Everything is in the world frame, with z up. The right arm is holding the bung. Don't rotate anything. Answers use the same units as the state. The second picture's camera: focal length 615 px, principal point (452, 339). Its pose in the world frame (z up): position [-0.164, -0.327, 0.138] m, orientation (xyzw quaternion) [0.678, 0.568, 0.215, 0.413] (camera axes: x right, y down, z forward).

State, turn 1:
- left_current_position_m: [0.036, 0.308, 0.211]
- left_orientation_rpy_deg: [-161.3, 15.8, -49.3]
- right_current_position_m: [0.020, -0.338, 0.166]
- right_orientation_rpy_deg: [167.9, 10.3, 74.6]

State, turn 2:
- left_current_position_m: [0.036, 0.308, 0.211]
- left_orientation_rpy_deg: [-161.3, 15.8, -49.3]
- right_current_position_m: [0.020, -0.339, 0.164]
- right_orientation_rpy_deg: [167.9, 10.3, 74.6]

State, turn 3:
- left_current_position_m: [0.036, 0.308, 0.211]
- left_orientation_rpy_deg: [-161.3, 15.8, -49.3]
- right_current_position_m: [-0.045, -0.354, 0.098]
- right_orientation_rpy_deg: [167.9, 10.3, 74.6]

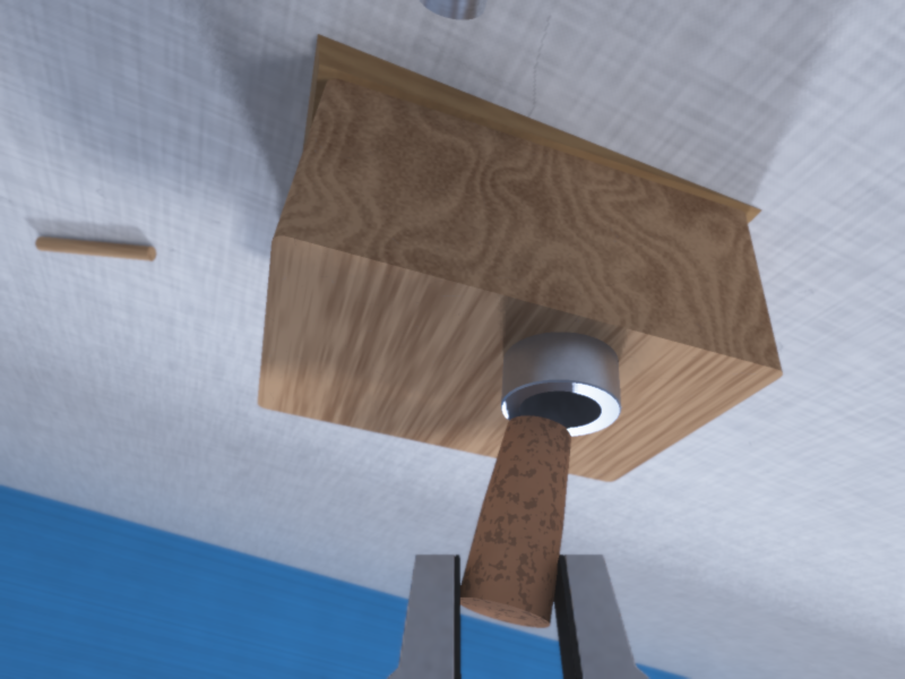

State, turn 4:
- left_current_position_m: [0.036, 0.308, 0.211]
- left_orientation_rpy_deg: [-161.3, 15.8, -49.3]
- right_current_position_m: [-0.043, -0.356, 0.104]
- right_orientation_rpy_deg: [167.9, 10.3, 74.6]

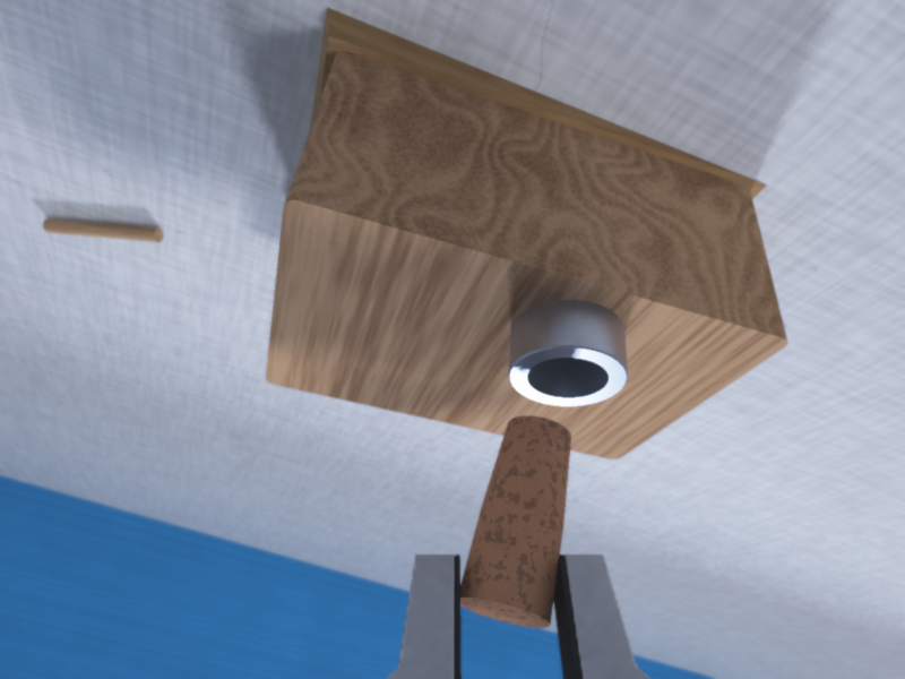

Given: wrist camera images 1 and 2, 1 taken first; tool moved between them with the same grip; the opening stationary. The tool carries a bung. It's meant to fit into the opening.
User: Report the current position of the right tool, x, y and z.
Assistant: [-0.043, -0.356, 0.104]
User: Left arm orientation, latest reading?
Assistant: [-161.3, 15.8, -49.3]
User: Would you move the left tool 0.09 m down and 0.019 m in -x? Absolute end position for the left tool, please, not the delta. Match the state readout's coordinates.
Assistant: [0.017, 0.308, 0.121]
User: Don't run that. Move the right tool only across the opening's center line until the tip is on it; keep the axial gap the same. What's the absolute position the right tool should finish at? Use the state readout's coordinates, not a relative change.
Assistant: [-0.050, -0.349, 0.104]
